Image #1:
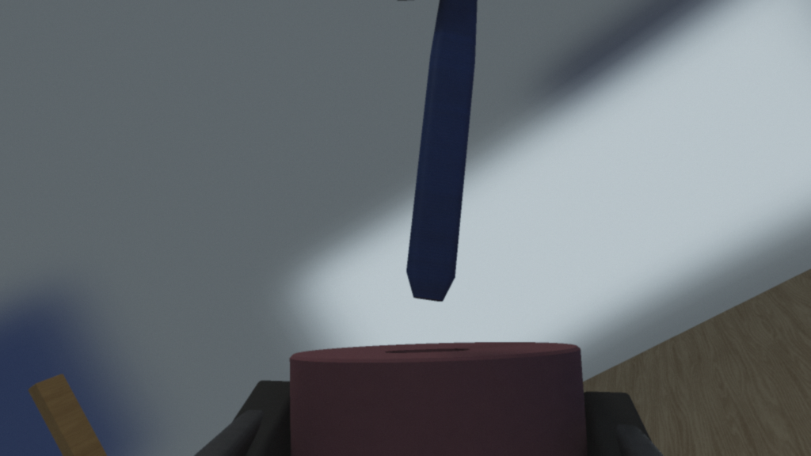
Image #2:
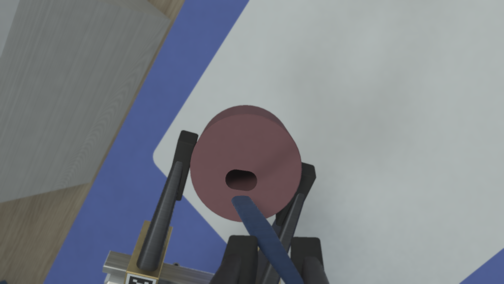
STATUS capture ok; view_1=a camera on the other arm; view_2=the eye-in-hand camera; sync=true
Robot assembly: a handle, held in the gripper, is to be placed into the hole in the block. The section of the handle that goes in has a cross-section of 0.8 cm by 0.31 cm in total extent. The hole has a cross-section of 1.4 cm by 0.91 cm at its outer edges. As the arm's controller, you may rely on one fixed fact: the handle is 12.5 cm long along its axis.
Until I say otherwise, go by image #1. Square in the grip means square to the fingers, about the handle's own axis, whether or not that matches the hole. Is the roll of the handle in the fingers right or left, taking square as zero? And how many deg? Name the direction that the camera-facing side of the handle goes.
1 deg right
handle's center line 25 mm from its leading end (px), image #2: (250, 214)
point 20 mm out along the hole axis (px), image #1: (422, 230)
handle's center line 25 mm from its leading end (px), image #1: (443, 151)
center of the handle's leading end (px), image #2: (239, 197)

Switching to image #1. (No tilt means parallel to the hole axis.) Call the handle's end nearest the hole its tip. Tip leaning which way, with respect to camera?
Toward the camera.

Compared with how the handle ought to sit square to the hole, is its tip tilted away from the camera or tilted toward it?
Toward it

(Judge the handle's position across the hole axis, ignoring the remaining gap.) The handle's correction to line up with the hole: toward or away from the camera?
Away

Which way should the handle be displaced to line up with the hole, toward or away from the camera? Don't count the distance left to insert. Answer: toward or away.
away
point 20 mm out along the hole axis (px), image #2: (241, 195)
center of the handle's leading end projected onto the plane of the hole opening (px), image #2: (239, 191)
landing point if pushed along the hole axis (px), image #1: (430, 352)
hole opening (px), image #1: (427, 350)
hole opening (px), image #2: (241, 180)

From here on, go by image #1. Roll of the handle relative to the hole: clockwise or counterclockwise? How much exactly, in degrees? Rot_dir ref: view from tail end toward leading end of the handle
10 deg counterclockwise

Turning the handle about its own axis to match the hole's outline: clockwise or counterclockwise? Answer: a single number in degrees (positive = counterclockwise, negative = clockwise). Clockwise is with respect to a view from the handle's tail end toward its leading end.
-10
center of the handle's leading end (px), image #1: (428, 299)

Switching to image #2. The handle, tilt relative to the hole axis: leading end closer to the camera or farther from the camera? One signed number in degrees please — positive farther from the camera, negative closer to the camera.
5

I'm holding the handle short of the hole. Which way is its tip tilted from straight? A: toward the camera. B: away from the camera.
B
